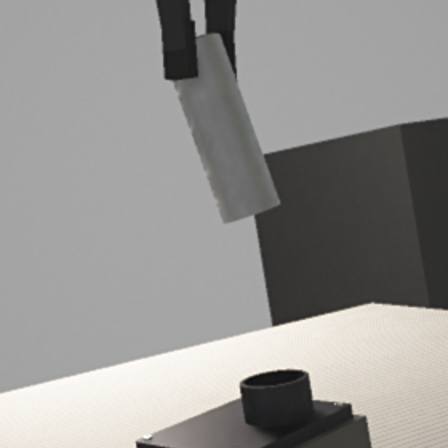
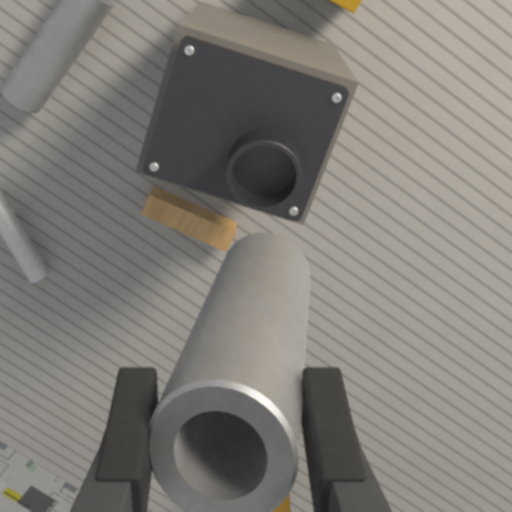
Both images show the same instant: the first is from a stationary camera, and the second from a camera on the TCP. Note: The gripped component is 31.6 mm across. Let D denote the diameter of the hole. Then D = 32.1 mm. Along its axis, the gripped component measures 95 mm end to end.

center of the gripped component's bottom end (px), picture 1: (251, 213)
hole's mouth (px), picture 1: (273, 378)
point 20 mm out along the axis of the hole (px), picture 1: (267, 340)
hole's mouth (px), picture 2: (263, 176)
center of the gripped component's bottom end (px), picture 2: (265, 275)
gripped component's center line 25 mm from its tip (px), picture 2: (257, 306)
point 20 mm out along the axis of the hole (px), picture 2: (263, 193)
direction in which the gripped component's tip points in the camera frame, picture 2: [0.16, -0.12, 0.98]
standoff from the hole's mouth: 86.6 mm
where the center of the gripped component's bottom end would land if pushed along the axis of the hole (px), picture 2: (264, 181)
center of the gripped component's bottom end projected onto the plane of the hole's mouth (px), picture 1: (278, 377)

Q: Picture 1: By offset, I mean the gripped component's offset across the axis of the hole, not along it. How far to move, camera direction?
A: 0.9 mm away from the camera.

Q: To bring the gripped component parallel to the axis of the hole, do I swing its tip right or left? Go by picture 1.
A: left

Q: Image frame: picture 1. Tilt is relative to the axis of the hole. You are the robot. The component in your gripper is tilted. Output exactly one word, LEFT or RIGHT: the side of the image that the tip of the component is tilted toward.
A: RIGHT

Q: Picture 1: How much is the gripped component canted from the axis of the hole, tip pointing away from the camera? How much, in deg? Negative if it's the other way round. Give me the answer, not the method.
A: 1.7

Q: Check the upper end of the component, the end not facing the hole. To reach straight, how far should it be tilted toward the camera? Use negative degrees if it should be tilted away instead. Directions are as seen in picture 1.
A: -1.7°
